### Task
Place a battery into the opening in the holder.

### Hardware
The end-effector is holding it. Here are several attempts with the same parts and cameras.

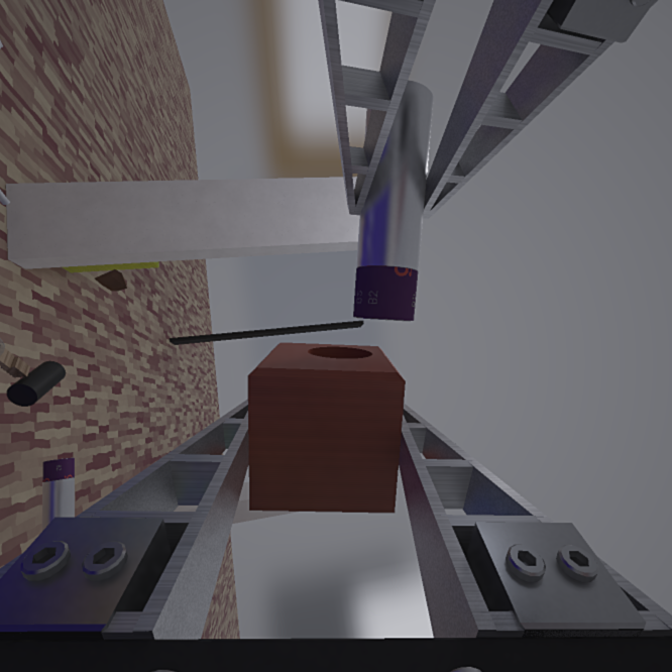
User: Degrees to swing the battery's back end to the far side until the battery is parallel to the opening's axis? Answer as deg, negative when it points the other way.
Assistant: -4
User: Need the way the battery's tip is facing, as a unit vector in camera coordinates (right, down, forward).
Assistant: [-0.06, 0.99, 0.14]

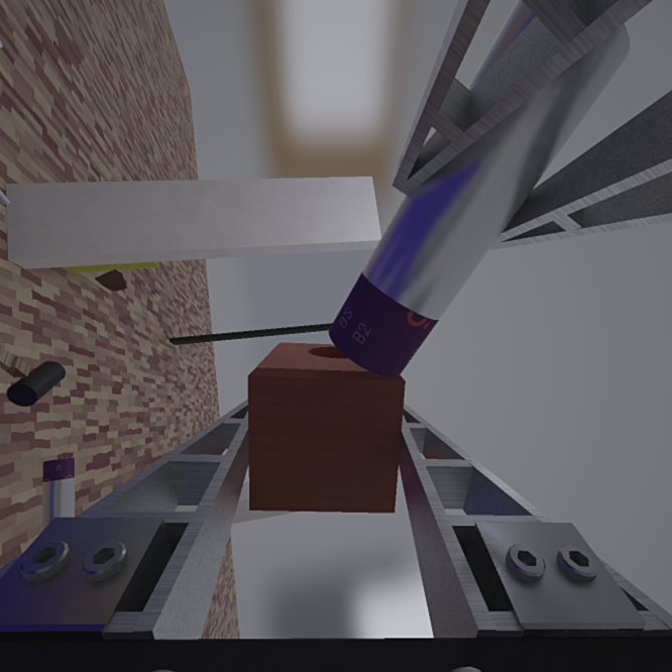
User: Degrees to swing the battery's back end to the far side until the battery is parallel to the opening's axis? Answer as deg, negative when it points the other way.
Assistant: 14
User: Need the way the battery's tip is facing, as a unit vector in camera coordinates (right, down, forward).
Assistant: [-0.48, 0.78, 0.40]

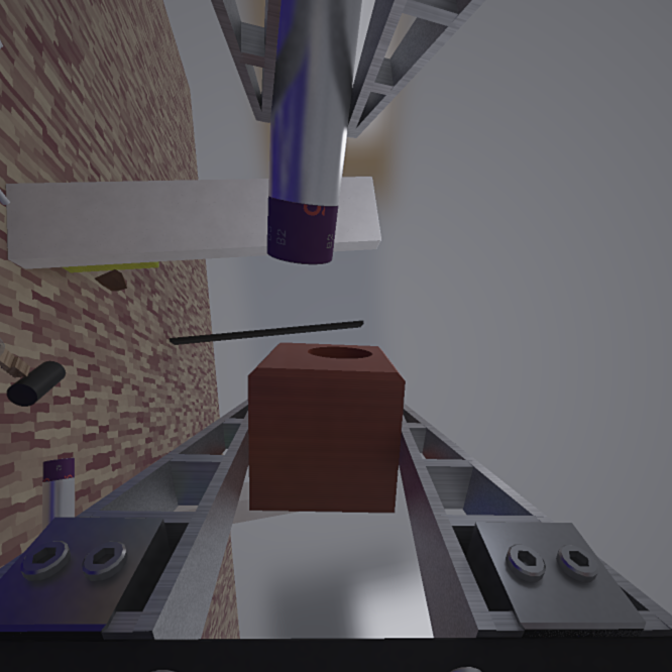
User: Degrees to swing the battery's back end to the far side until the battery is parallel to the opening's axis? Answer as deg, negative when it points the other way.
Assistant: 17
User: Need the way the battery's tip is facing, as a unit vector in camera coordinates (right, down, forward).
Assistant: [-0.13, 0.87, 0.48]

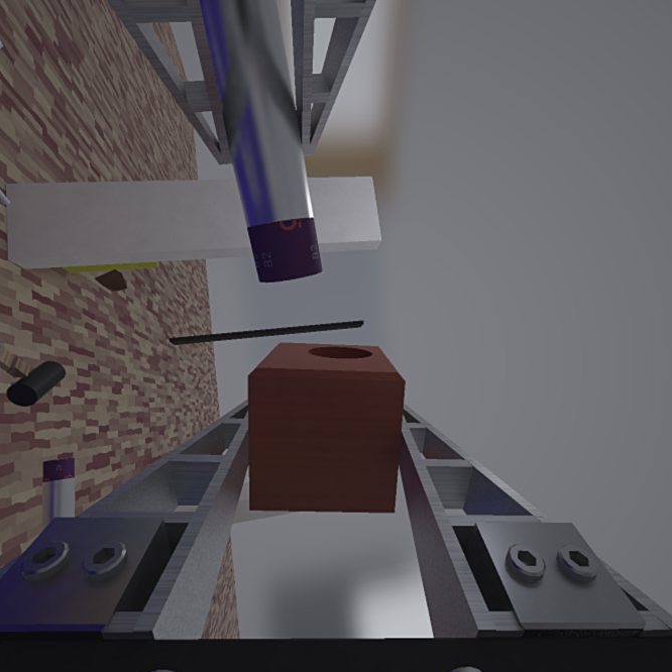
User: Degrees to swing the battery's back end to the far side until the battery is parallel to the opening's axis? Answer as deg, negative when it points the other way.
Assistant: 7
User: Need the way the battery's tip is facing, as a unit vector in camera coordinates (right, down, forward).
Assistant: [0.15, 0.93, 0.34]

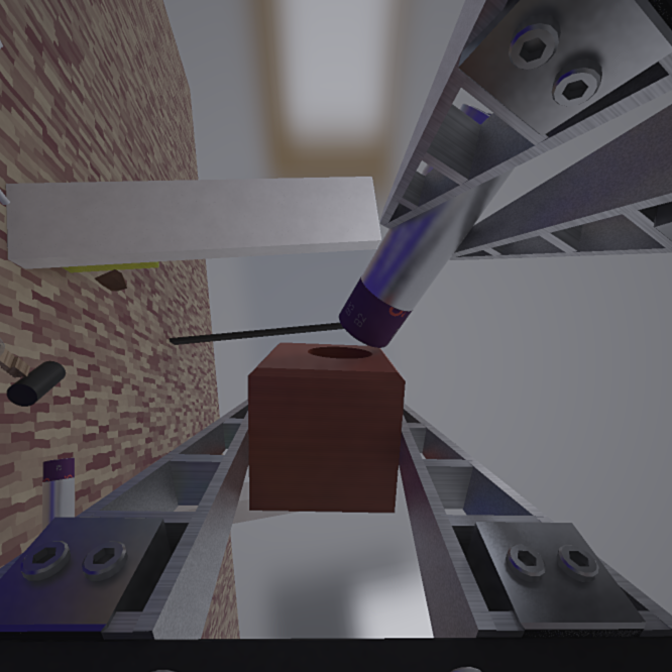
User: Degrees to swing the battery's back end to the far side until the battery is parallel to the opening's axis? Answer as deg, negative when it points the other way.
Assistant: 23
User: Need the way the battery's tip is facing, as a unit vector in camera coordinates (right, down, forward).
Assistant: [-0.47, 0.71, 0.53]
